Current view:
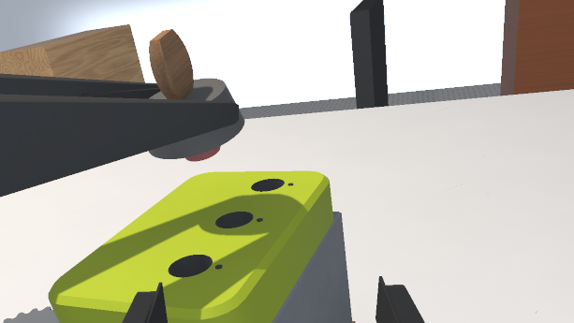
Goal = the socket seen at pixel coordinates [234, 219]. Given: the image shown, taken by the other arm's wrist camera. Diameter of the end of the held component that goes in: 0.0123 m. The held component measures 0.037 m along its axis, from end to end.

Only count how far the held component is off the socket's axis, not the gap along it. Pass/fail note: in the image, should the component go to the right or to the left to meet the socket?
To the right
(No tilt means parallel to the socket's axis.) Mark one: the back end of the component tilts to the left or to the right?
left
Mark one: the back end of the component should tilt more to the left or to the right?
right
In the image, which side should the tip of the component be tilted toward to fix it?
Left
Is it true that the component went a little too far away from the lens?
Yes
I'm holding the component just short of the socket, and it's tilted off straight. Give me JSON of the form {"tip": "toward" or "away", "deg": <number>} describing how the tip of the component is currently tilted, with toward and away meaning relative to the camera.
{"tip": "away", "deg": 8}
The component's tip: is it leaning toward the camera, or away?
away
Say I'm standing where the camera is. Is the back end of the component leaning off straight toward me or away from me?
Toward
